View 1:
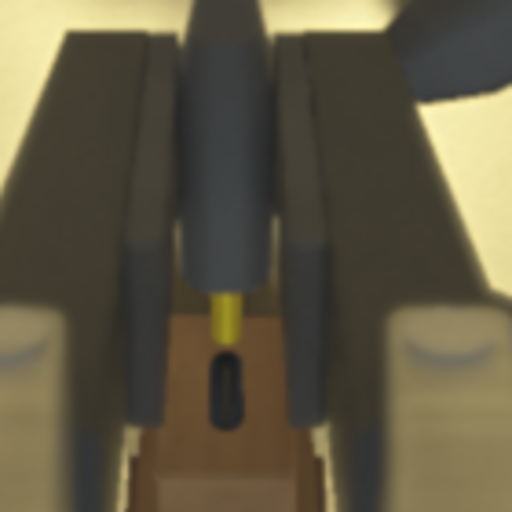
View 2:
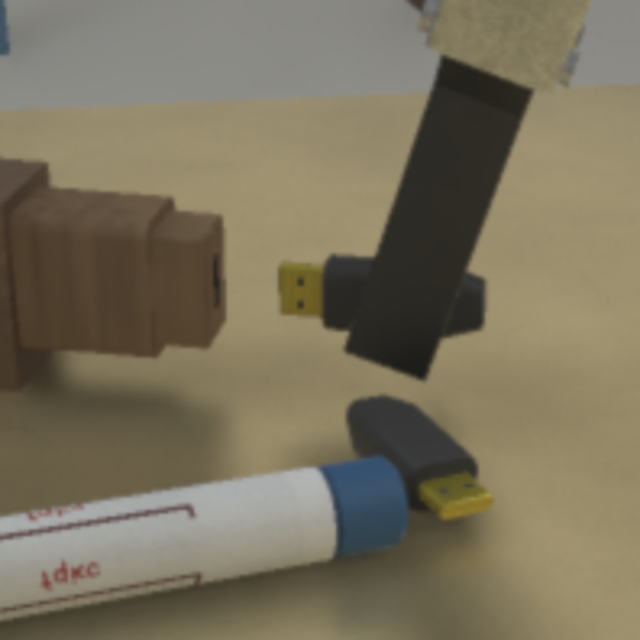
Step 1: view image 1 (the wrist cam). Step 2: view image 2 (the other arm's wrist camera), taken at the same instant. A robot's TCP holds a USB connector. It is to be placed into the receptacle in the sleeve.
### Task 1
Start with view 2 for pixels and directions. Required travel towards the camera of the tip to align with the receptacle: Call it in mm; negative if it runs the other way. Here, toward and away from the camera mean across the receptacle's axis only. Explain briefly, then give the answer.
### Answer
View 2: tip at (280, 288), receptacle at (216, 281)
View 1: tip at (226, 308), receptacle at (226, 390)
Let g be the gap along the axis, d the offset away from view 2's camera, and s the offset downward in view 2
s ≈ 0.2 mm
In view 2 it looks 9.4 mm out along the axis: 0.97 g + 0.23 d = 9.4
In view 1 it looks 0.0 mm across the axis (right is positive): -0.93 d + 0.37 s = 0.0
Solving: g = 9.7 mm, d = 0.1 mm
=> 0.1
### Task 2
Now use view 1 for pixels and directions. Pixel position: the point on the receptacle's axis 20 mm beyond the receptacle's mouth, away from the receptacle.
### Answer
(226, 219)
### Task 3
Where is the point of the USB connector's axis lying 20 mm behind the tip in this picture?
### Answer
(226, 125)
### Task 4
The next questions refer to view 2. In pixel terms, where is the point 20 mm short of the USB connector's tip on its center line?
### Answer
(412, 298)
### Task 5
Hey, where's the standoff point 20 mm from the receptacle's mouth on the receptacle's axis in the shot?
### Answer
(348, 292)
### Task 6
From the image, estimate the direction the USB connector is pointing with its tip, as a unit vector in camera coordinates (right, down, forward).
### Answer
[-1.00, -0.08, 0.04]
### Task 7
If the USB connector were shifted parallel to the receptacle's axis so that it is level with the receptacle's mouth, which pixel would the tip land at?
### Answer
(216, 282)
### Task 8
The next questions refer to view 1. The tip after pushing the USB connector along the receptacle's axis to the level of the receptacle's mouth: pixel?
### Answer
(226, 388)
